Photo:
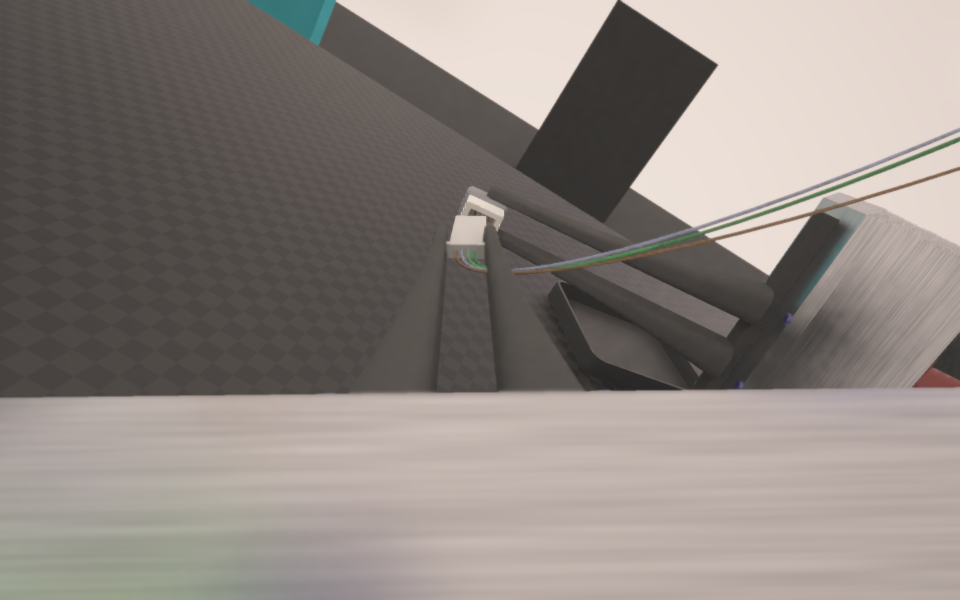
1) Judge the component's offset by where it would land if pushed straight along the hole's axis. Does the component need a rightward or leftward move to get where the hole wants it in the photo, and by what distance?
Rightward, 2.8 mm
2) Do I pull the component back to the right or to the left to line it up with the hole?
right
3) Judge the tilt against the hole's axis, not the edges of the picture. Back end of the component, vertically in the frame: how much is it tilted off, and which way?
8°, down
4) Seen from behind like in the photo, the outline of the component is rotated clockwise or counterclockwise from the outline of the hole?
counterclockwise
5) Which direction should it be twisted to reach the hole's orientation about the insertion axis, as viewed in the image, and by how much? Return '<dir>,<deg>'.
clockwise,24
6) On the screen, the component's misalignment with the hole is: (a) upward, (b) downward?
(a) upward
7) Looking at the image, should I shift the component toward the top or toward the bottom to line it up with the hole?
Shift it toward the bottom of the image.
